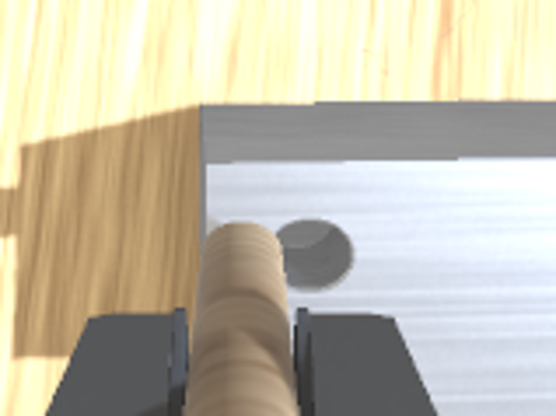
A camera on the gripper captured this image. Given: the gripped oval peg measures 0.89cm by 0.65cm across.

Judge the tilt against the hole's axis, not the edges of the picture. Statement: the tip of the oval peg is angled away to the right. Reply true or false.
true
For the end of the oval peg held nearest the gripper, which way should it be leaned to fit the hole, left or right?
right
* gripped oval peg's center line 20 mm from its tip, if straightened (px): [254, 328]
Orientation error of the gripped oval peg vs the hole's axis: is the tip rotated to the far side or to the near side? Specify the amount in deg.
0°
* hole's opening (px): [310, 255]
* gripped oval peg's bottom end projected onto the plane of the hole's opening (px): [237, 233]
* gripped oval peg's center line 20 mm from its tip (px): [241, 334]
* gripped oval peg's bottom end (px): [241, 253]
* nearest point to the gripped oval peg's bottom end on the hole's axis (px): [317, 276]
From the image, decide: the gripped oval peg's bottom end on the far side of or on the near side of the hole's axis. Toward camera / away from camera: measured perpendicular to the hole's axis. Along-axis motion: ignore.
near side
